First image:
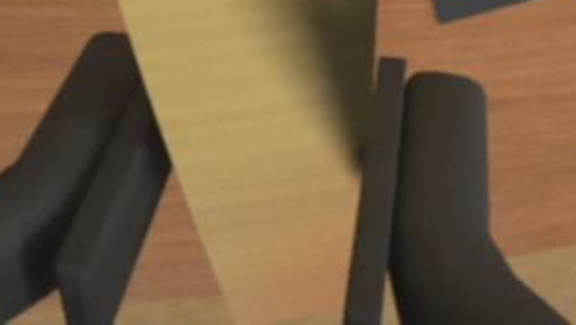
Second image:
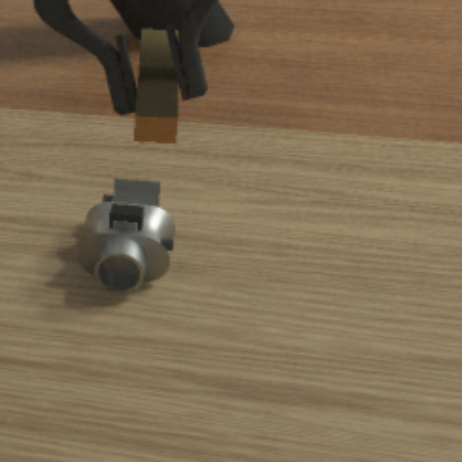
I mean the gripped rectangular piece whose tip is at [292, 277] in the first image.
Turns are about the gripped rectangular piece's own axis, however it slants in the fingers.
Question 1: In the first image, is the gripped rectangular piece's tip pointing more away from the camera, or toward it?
away
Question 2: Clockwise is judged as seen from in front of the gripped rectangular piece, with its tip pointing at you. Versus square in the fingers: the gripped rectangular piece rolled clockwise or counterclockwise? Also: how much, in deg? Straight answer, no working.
clockwise, 18°
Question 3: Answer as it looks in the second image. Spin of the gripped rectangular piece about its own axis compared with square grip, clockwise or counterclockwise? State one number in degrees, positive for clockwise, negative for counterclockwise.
18
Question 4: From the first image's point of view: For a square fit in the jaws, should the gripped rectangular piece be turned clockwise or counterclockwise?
clockwise
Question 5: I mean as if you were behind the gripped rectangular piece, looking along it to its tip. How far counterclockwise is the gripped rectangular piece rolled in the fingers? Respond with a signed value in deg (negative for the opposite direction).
18
